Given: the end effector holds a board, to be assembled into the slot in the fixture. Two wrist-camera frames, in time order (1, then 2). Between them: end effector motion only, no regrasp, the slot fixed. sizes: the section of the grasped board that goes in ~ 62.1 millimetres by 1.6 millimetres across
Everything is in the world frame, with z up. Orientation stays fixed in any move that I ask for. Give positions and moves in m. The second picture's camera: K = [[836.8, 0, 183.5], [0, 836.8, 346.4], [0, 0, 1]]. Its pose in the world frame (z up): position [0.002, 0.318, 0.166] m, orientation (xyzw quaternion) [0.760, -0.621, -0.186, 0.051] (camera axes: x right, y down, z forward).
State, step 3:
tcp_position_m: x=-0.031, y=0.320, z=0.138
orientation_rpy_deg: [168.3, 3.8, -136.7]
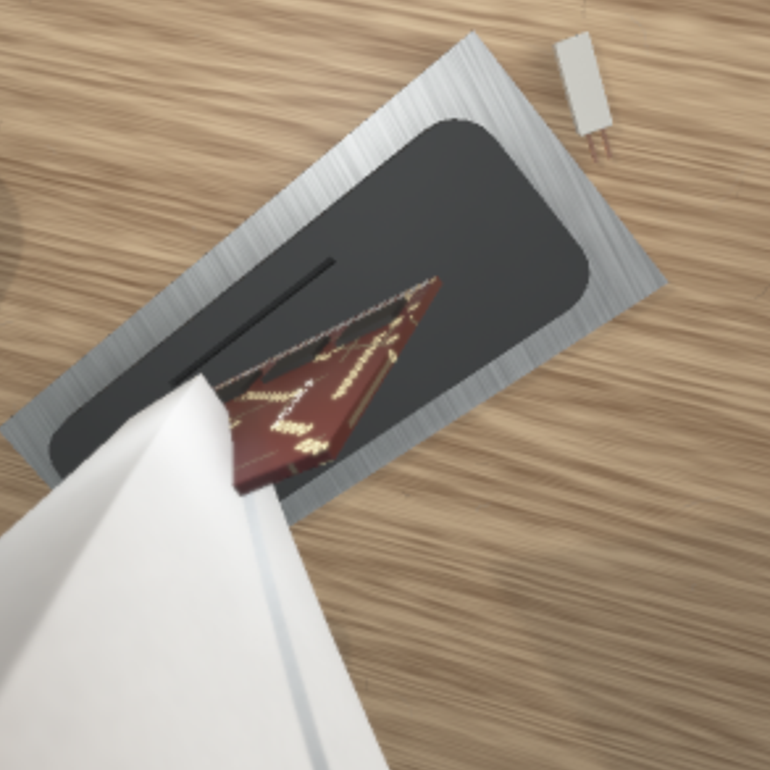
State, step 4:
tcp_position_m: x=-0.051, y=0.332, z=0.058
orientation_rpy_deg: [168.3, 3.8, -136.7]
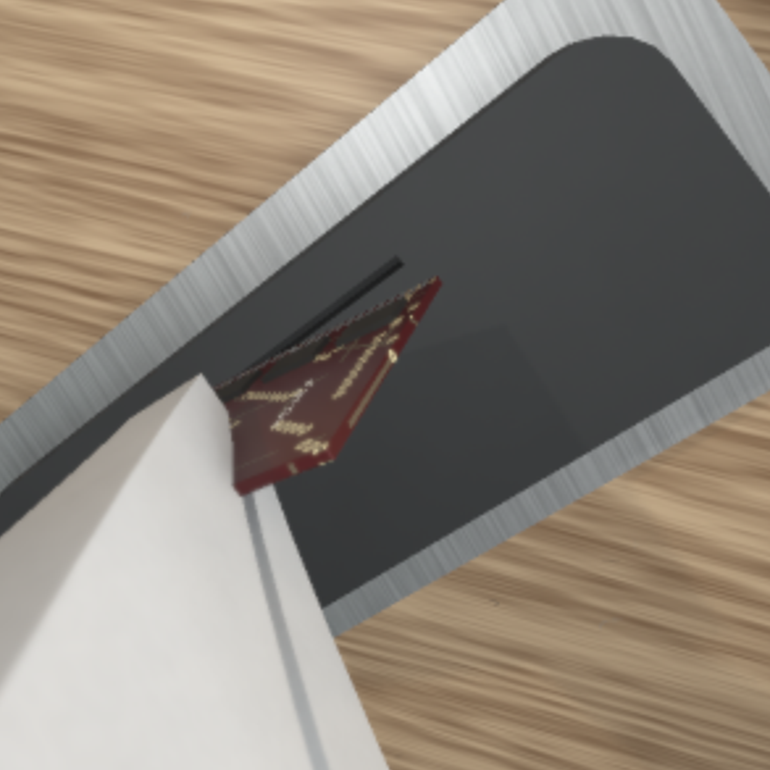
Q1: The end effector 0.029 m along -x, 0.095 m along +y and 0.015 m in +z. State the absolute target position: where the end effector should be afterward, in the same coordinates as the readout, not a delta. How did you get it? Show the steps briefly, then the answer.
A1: Now at x=-0.051, y=0.332, z=0.058
Move by x=-0.029, y=0.095, z=0.015
x: -0.051 - 0.029 = -0.080
y: 0.332 + 0.095 = 0.427
z: 0.058 + 0.015 = 0.073
Answer: x=-0.080, y=0.427, z=0.073
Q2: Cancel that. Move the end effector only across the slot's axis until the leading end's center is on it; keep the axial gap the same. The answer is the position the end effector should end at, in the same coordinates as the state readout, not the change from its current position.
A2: x=-0.056, y=0.336, z=0.058
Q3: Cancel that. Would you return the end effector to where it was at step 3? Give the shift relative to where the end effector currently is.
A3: x=0.020, y=-0.012, z=0.080
